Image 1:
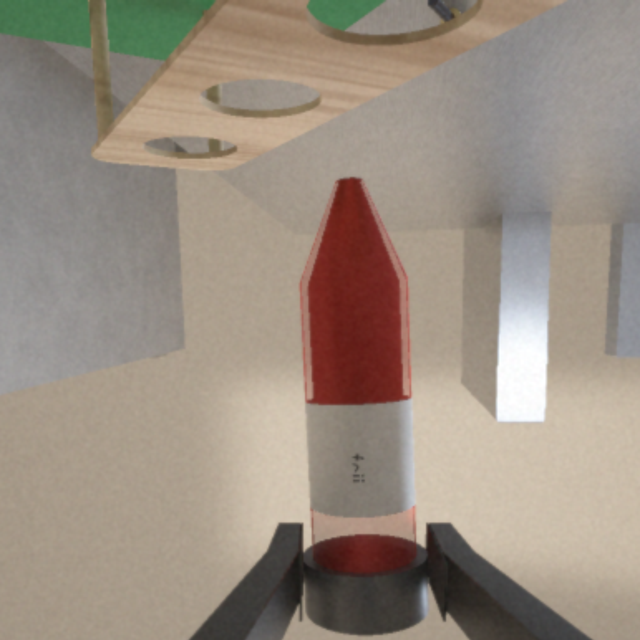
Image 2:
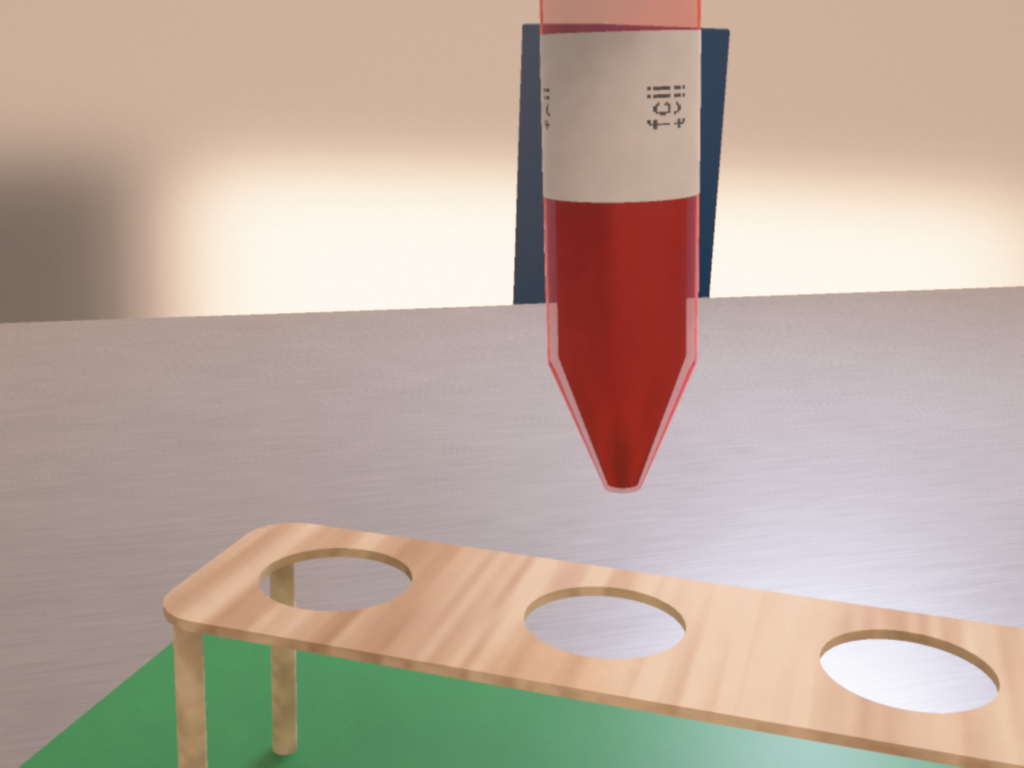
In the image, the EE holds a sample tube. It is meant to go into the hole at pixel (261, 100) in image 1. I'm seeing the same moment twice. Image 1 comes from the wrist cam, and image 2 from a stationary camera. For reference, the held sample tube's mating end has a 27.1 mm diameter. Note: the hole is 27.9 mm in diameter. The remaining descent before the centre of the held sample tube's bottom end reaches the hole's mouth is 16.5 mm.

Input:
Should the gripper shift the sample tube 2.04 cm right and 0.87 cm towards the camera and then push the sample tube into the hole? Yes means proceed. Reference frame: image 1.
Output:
No. That move goes the wrong way. Swing the sample tube's back end 3° away from the camera, pivoting on its tip. Move the sample tube 2.04 cm left and 0.87 cm towards the camera. Then guide it straight in.
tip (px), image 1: (349, 180)
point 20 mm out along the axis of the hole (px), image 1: (264, 191)
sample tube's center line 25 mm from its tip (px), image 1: (353, 283)
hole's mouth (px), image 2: (604, 620)
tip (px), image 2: (622, 487)
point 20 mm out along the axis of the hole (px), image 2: (611, 511)
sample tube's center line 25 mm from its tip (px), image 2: (621, 355)
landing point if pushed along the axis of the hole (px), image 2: (617, 569)
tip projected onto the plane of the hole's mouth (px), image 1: (348, 109)
